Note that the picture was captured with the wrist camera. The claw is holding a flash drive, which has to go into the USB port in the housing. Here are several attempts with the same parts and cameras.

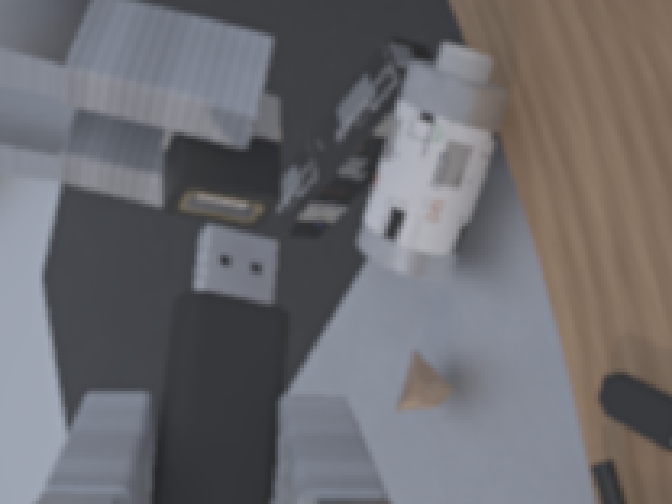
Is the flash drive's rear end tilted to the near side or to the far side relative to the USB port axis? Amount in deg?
5 degrees to the far side

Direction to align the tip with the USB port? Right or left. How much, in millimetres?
3.1 mm left
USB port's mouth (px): (221, 206)
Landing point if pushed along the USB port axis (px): (238, 182)

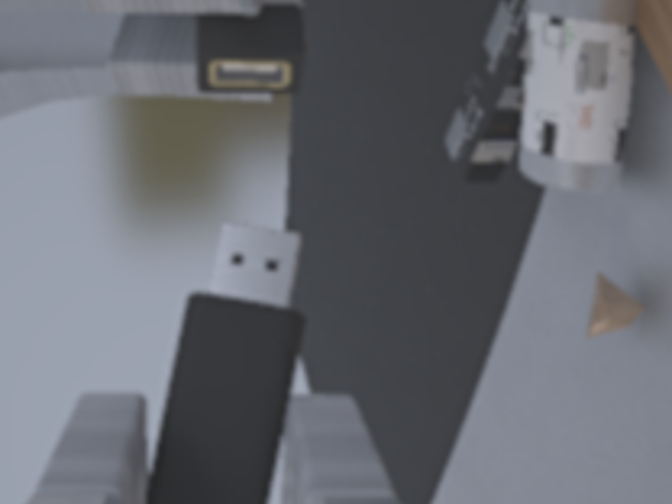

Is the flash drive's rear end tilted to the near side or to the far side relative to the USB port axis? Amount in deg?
14 degrees to the far side

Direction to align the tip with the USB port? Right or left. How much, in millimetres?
1.5 mm left
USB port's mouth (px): (249, 74)
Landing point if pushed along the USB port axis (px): (257, 64)

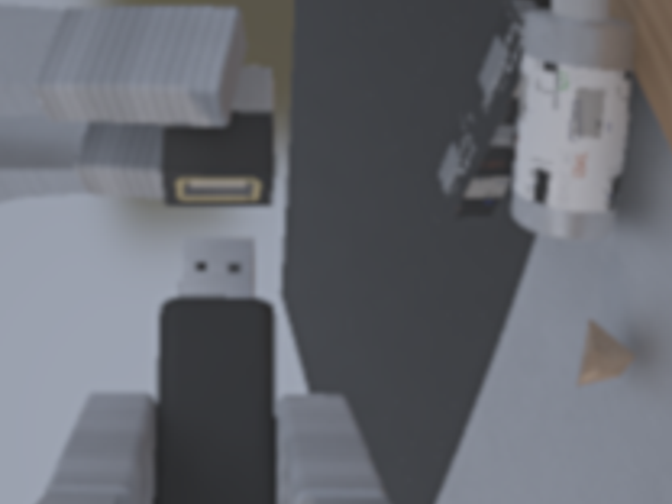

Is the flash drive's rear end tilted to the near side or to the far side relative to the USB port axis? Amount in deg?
0 degrees

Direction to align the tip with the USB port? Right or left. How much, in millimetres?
0.0 mm
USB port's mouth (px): (218, 189)
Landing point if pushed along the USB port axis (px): (218, 189)

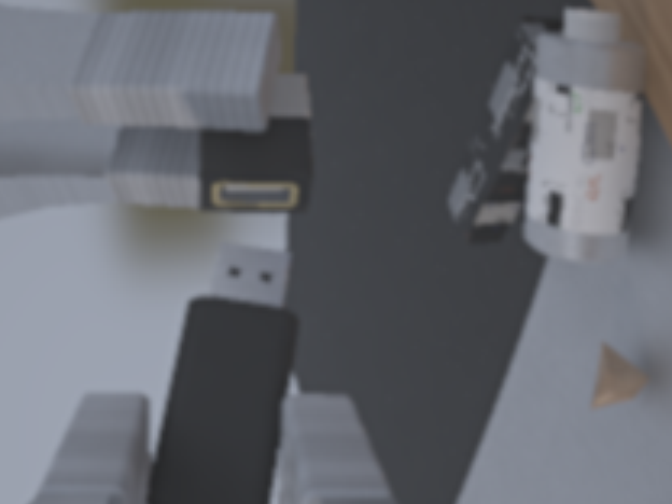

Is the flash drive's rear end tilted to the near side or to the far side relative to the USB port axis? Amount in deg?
2 degrees to the near side

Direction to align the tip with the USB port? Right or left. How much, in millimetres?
0.2 mm right
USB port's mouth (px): (254, 194)
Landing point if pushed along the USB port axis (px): (253, 207)

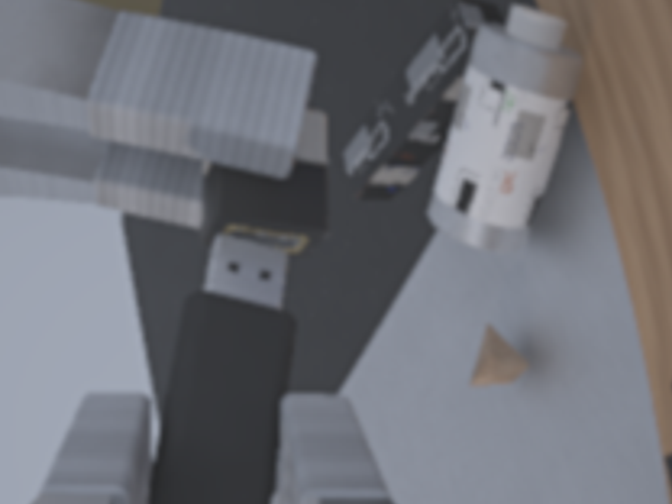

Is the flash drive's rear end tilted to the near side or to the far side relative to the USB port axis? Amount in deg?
7 degrees to the near side

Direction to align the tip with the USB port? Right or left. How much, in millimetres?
2.2 mm right
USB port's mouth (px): (263, 239)
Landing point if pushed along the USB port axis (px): (250, 241)
